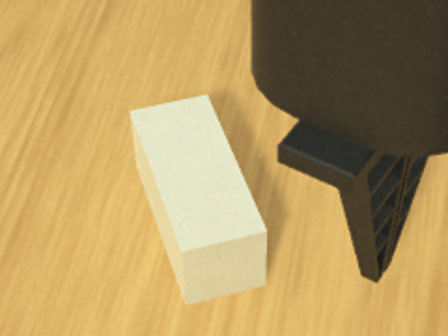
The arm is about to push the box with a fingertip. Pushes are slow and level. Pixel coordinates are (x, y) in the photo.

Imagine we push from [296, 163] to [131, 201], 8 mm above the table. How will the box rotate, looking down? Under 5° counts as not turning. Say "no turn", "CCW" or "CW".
CCW
